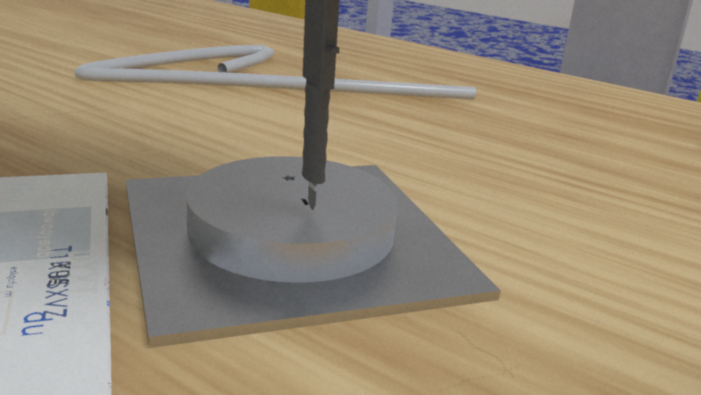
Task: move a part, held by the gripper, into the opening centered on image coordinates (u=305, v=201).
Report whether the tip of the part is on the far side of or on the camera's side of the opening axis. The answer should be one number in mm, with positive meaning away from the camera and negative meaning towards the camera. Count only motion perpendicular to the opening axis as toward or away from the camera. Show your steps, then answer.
Bottom at (311, 208), opening at (305, 201)
Gap along the axis ≈ 1.8 mm
Pushed straight in, it lands at (311, 214)
Its miss has a component of 12.4 px towards the camera
Scale that way ≈ 1.43 px/mm
Offset = 12.4 / 1.43 = 8.7 mm
Answer: -8.7
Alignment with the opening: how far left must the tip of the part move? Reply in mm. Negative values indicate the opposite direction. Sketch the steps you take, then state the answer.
Bottom at (311, 208), opening at (305, 201)
Gap along the axis ≈ 1.8 mm
Pushed straight in, it lands at (311, 214)
Its miss has a component of 7.1 px right
Scale that way ≈ 3.37 px/mm
Offset = 7.1 / 3.37 = 2.1 mm
Answer: 2.1
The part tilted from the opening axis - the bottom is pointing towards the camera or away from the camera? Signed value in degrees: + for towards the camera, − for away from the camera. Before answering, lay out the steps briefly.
If it were straight, the part would be seen about 65° from end-on
It's seen about 60° from end-on
Its rear end leans 65 - 60 = 5° towards the camera, so its bottom points away from the camera
Answer: -5
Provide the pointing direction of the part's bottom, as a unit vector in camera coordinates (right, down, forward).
[-0.06, 0.87, 0.48]
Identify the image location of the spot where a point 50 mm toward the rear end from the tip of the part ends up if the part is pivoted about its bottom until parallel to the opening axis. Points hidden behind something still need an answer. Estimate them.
(322, 36)
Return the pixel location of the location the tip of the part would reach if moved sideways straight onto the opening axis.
(305, 196)
